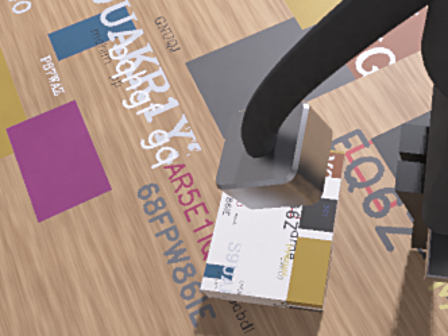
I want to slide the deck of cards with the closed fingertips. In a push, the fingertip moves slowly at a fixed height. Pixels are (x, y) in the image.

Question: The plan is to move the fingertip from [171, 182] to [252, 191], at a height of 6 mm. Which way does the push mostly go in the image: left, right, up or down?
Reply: right

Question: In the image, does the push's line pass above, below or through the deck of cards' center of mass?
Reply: Above it

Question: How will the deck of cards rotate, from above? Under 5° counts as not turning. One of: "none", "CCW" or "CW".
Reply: CW
